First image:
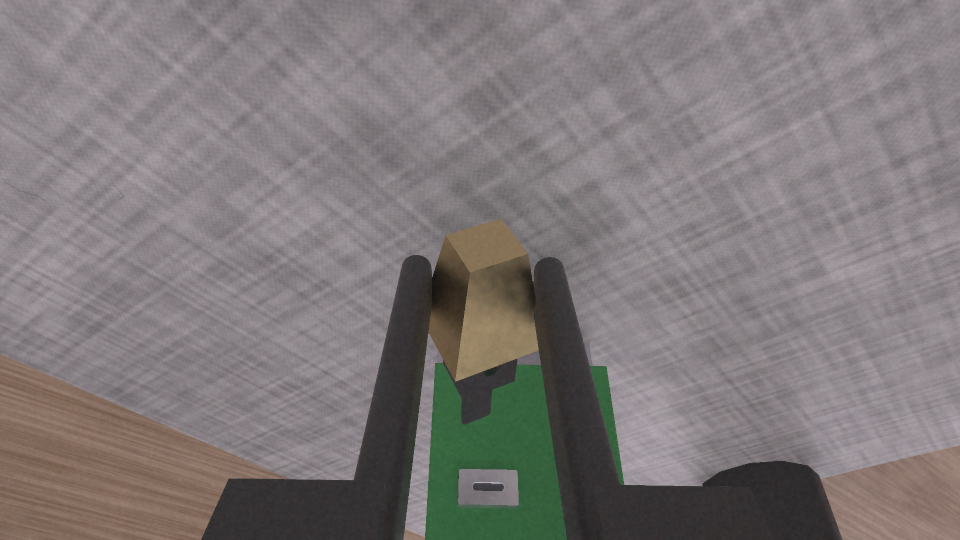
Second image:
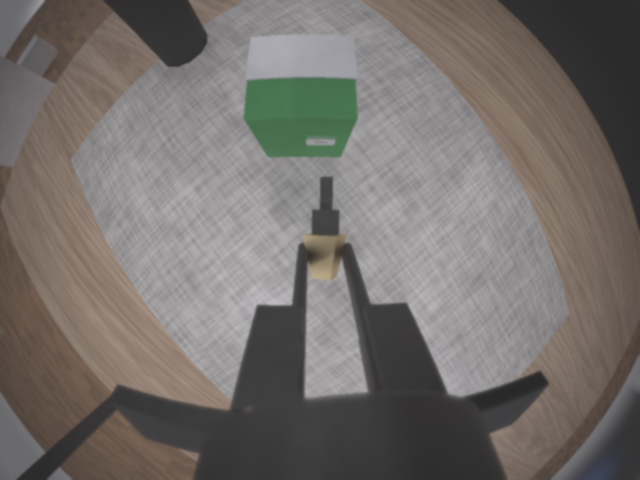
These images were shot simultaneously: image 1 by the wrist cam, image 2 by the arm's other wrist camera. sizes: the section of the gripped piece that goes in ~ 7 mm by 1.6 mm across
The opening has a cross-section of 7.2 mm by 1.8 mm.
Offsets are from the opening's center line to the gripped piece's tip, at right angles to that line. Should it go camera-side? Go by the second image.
Yes.
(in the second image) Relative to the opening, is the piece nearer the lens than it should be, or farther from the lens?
Farther
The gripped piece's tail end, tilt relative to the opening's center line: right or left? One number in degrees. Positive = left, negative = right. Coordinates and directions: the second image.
0.8
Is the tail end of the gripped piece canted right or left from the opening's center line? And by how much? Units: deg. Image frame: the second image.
0.8° left
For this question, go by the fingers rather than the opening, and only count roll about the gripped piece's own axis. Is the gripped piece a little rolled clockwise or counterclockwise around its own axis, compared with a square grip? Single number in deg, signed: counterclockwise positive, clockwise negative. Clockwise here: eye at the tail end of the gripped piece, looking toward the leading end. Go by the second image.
26.0
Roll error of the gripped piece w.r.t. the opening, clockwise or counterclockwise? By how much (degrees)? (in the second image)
26.0° counterclockwise
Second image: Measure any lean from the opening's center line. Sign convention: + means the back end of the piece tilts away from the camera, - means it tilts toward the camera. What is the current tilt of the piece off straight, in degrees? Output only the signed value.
+2.8
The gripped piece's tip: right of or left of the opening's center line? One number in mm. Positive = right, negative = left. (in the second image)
2.9
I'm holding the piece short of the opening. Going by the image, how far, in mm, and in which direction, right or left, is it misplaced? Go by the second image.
2.9 mm, right
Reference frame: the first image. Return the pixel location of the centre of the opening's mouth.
(488, 486)
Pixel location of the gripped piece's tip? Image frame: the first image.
(475, 417)
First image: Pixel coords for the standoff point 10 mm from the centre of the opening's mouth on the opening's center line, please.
(490, 468)
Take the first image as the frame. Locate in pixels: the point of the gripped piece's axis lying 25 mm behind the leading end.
(479, 348)
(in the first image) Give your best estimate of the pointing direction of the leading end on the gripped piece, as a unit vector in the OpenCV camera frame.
[-0.03, 0.70, 0.71]
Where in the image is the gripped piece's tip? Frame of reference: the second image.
(326, 176)
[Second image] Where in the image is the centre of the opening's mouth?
(320, 142)
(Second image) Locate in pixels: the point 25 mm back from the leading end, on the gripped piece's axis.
(325, 224)
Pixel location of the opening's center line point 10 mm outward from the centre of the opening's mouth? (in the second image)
(320, 161)
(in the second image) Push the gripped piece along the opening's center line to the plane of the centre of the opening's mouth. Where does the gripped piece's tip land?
(326, 147)
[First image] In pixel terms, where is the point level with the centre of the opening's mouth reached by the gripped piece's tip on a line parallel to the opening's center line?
(474, 449)
